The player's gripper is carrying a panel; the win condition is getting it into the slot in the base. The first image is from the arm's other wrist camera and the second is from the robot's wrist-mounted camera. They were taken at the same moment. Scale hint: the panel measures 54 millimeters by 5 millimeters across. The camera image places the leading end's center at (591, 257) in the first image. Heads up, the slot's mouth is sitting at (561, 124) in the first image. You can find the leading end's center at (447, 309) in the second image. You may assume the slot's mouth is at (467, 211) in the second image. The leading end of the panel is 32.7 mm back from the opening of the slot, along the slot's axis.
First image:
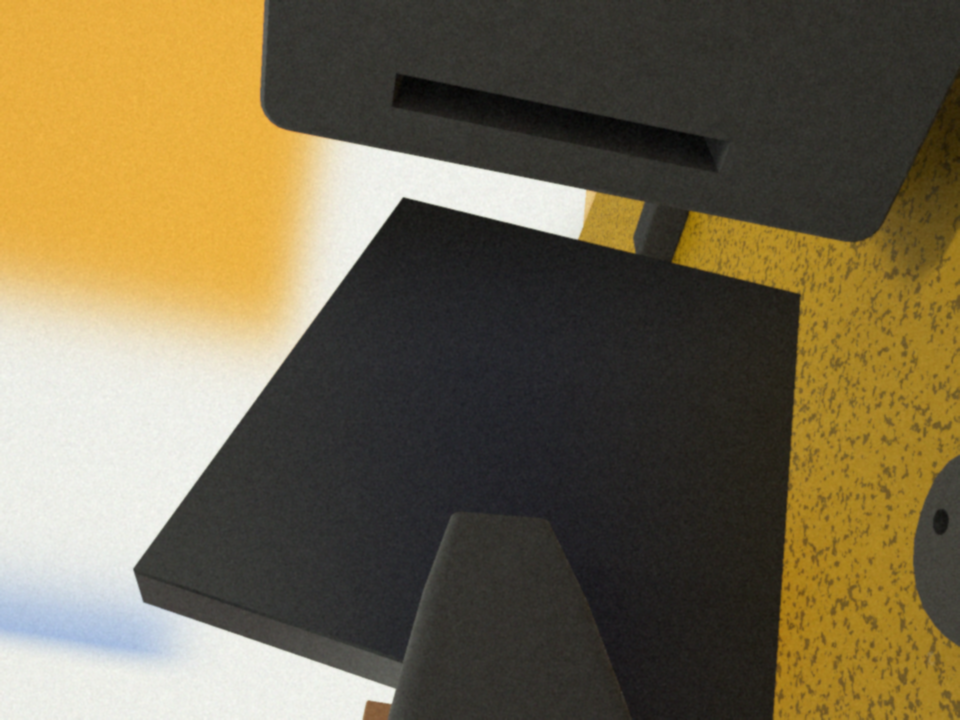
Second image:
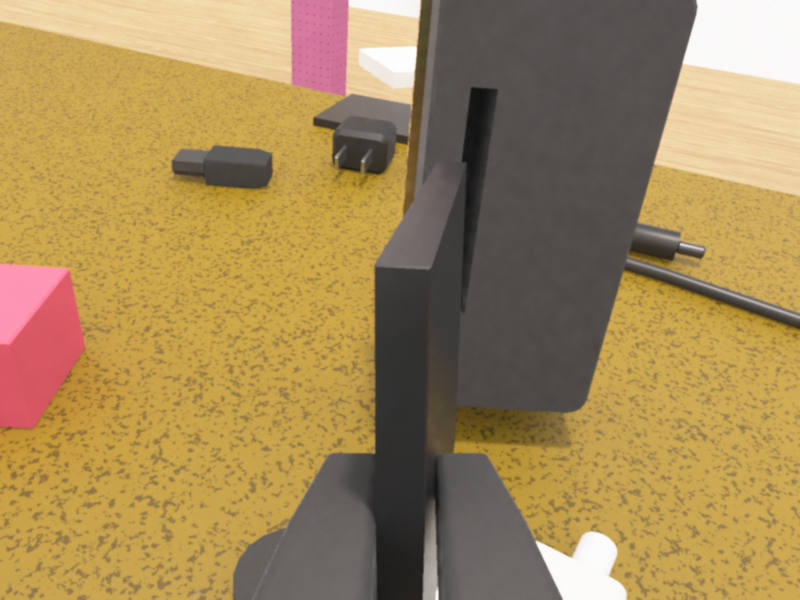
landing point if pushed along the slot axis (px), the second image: (439, 228)
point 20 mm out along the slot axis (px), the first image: (564, 174)
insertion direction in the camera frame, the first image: [0.05, -0.57, 0.82]
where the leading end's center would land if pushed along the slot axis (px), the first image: (581, 163)

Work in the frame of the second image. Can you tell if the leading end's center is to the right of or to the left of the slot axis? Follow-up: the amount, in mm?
left, 7 mm

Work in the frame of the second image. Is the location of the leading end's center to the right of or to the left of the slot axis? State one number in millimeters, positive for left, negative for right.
+7
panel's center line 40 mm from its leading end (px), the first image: (510, 471)

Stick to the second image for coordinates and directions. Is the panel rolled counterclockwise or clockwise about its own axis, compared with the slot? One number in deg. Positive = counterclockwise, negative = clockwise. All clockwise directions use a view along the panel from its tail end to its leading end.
+5

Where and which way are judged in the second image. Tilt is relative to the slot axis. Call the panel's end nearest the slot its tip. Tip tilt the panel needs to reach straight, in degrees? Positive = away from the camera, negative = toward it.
-15°
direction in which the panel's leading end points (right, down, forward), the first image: [0.30, -0.63, 0.72]
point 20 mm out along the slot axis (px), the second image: (475, 255)

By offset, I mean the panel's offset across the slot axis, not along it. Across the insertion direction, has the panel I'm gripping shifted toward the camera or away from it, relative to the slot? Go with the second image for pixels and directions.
It has shifted away from the camera.

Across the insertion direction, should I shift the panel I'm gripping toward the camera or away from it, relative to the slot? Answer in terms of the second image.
I should shift it toward the camera.

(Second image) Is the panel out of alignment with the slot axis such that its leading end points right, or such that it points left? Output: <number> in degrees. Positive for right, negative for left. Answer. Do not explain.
+5

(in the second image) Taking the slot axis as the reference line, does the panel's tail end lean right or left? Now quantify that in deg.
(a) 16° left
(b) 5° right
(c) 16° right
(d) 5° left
d
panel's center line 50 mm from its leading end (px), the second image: (416, 450)

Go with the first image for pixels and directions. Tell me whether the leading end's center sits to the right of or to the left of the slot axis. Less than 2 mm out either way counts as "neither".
right

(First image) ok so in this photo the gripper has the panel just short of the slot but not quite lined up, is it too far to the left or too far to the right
too far to the right
